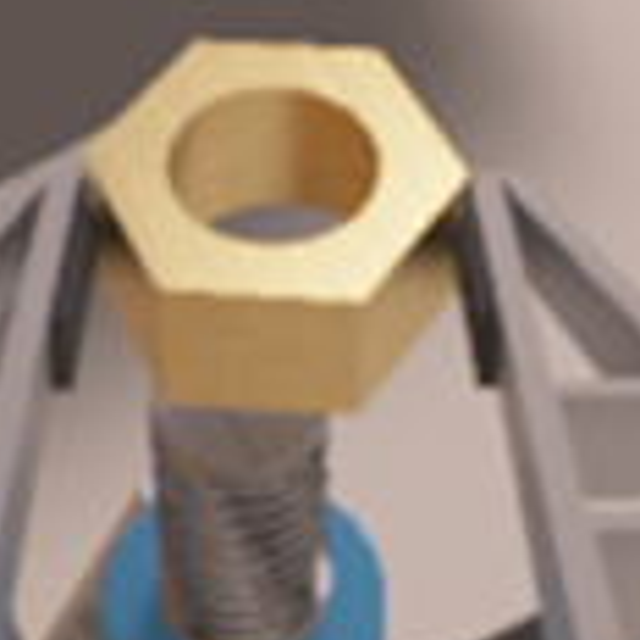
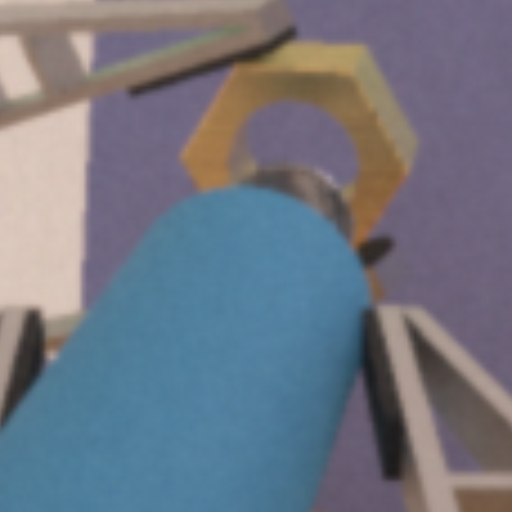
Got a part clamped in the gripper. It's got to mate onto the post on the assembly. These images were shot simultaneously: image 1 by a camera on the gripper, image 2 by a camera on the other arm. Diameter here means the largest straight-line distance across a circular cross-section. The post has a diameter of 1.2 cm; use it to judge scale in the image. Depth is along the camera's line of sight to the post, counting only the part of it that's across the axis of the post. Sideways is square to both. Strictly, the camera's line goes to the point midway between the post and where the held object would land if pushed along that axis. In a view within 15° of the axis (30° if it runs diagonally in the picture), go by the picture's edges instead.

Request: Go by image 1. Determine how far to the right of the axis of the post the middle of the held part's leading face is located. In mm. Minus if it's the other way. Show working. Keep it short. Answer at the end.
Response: Leading end at (274, 282), post at (239, 399)
Gap along the axis ≈ 12.2 mm
Pushed straight on, it lands at (275, 412)
Its miss has a component of 35.4 px to the right
Scale that way ≈ 15.67 px/mm
Offset = 35.4 / 15.67 = 2.3 mm
So: +2.3
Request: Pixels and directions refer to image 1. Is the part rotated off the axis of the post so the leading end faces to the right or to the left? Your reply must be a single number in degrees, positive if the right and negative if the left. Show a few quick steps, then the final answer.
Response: Leading end at (274, 282)
10 mm back along its center line: (274, 165)
If it were straight, that would be at (274, 165)
The difference has a component of 0.0 px to the left
At about 17.19 px/mm, that's 0.0 / 17.19 = 0.0 mm
Its back end leans asin(0.0 / 10) = 0° that way
So: 0
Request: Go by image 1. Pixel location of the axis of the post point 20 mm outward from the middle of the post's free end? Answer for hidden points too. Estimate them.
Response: (236, 179)
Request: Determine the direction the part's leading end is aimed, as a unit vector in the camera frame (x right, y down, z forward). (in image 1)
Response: [0.00, 0.80, 0.59]
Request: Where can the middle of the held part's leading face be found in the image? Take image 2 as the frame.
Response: (292, 165)
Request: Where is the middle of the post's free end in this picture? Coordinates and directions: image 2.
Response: (291, 223)
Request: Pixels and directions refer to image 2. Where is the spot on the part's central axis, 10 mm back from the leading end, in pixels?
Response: (308, 136)
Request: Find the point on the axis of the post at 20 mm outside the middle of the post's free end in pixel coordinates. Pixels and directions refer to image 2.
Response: (324, 159)
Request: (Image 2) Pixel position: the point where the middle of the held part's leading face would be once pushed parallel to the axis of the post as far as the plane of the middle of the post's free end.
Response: (269, 205)
